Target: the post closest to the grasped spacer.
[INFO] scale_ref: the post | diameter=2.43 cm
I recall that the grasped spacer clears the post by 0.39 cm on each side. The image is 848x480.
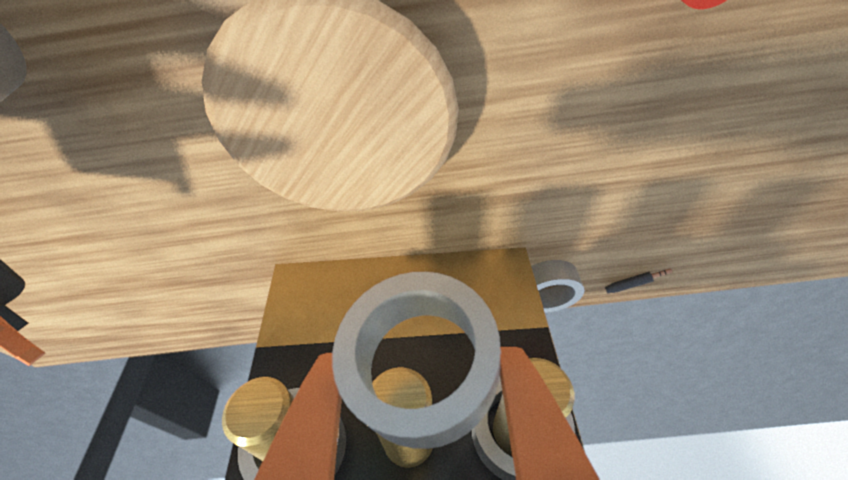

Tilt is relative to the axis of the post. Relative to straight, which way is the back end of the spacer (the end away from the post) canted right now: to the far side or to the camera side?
Camera side

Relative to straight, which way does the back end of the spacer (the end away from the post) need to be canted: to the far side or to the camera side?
Far side

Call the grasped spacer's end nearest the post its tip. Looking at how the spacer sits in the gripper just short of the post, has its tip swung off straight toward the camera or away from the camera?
Its tip has swung 3° away from the camera.

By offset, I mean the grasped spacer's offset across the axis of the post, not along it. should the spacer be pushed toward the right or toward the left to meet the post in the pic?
toward the left

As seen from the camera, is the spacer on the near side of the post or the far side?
near

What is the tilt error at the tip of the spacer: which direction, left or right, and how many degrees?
Right, 7°

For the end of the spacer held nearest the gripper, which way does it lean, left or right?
left

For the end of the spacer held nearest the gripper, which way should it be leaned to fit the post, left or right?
right
